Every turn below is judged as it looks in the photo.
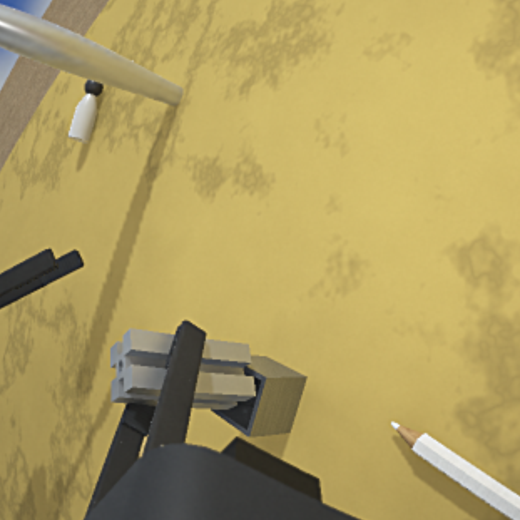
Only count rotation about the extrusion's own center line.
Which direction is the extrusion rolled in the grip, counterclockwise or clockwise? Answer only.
Clockwise

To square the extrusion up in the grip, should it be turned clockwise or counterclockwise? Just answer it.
Counterclockwise
